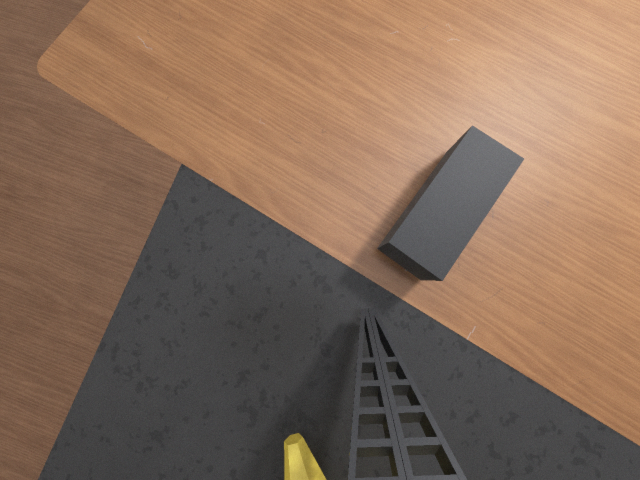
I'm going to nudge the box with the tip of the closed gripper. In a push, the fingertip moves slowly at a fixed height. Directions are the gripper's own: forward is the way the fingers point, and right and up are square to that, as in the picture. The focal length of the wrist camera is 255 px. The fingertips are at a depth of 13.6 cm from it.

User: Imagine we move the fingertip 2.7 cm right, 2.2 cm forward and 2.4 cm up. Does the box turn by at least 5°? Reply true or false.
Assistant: false

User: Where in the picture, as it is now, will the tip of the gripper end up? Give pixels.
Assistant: (412, 250)

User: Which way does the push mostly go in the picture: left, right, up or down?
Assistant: up

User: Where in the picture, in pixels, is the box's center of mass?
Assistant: (445, 207)

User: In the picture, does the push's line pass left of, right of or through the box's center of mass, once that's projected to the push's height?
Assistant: Through it

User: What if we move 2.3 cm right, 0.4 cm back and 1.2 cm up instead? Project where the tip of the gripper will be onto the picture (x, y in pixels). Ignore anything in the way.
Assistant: (416, 302)

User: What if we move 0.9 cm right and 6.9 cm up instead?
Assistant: (405, 192)
